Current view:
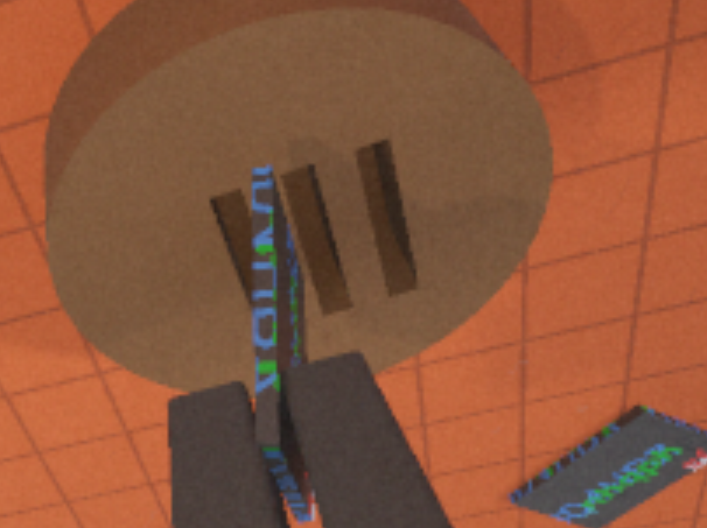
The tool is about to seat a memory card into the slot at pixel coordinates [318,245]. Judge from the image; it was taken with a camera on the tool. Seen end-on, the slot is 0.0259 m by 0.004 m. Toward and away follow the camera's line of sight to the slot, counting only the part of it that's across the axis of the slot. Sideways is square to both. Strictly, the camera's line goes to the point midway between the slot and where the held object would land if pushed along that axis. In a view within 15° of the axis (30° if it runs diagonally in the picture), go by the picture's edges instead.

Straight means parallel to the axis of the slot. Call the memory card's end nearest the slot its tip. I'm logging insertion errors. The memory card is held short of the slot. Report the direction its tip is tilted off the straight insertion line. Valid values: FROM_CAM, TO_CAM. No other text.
TO_CAM
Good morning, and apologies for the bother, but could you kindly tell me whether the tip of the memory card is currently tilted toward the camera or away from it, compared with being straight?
Toward
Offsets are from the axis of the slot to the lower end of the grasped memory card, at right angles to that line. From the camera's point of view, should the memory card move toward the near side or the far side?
Toward the far side.
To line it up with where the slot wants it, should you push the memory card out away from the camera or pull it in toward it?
Push out
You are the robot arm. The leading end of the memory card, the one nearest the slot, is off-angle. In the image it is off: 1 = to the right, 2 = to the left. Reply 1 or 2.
1
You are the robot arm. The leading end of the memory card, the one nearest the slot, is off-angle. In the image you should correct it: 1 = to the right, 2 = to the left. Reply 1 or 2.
2
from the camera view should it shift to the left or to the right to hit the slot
to the right
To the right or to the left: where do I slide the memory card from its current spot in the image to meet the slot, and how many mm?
To the right, 4 mm
